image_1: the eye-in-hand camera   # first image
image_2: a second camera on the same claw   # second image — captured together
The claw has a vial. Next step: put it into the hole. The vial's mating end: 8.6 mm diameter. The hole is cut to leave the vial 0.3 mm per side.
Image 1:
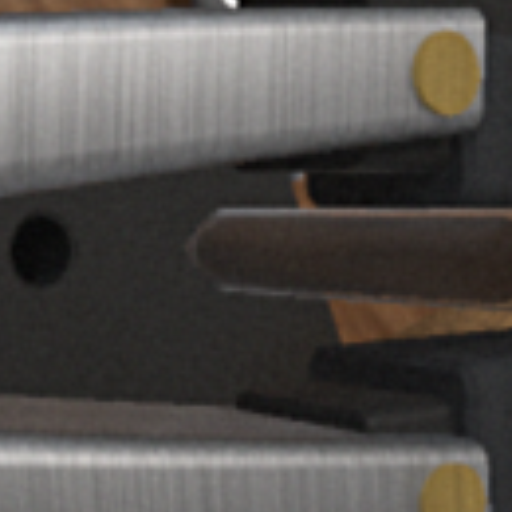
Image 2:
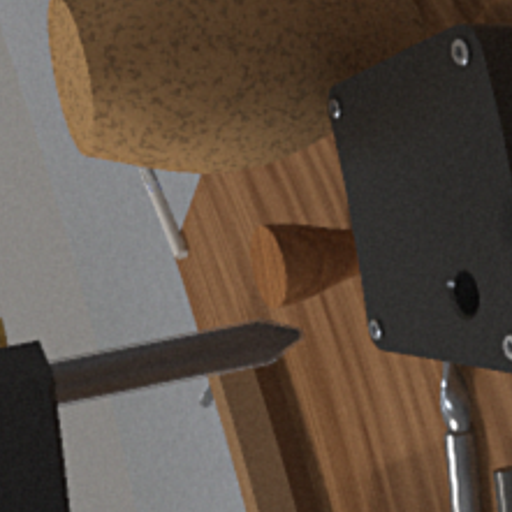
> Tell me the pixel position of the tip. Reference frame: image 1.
[192, 248]
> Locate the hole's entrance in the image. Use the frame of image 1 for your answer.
[44, 252]
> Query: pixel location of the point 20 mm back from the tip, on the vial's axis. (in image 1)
[294, 252]
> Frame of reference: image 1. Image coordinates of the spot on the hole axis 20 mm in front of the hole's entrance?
[110, 256]
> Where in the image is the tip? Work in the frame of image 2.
[301, 333]
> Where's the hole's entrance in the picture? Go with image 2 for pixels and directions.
[463, 293]
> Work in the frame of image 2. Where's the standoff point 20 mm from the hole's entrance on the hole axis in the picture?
[387, 309]
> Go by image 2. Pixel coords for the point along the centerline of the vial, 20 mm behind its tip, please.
[206, 353]
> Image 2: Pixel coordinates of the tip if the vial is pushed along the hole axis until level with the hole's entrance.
[462, 299]
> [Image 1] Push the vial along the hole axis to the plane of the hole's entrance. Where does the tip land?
[44, 242]
